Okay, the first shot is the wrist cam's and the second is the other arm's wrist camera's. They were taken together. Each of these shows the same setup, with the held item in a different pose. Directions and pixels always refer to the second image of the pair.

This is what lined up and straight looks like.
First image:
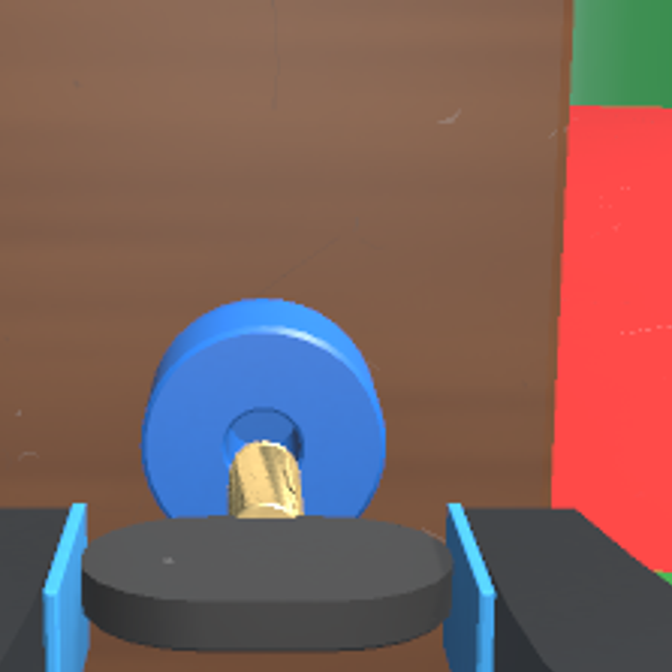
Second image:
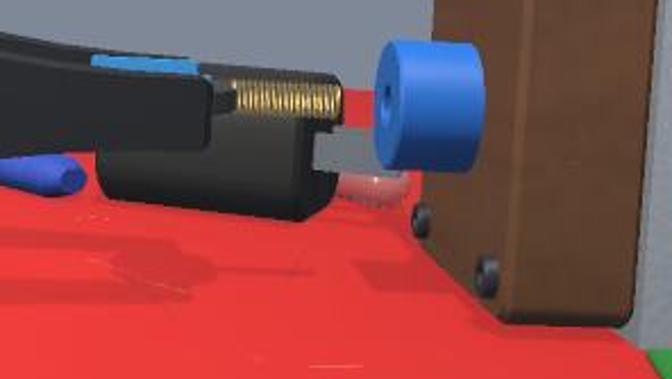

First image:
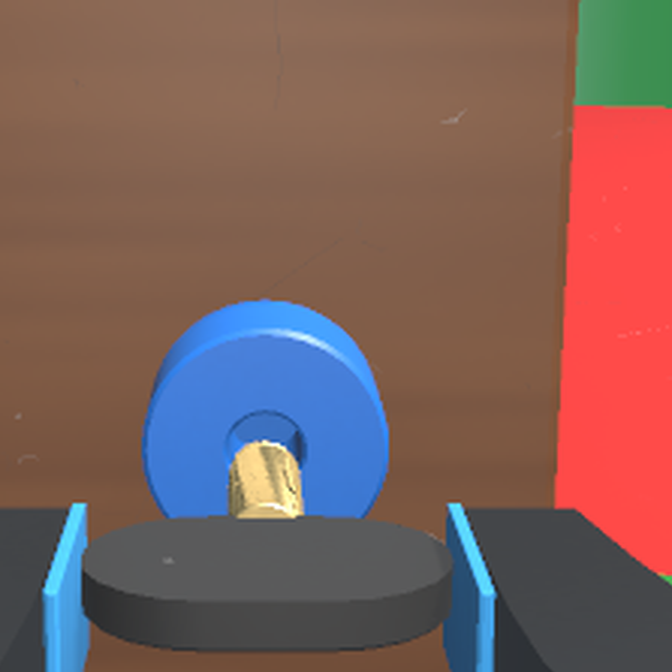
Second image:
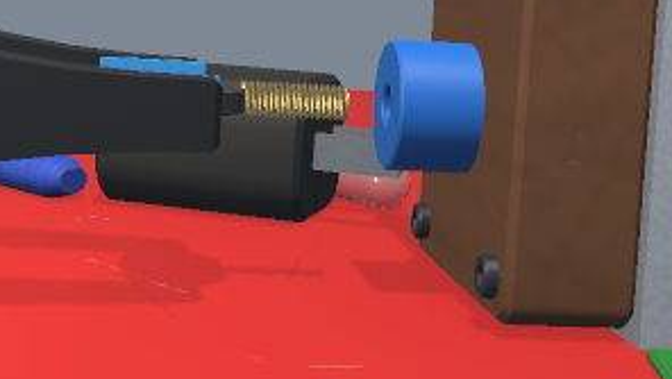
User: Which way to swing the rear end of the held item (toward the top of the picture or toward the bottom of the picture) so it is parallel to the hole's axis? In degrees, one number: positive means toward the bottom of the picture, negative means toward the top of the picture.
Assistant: 0
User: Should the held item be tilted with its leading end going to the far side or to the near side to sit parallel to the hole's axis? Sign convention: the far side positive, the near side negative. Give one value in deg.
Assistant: 0
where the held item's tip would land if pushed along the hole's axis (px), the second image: [386, 105]
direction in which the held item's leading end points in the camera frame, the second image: [0.99, 0.06, 0.11]
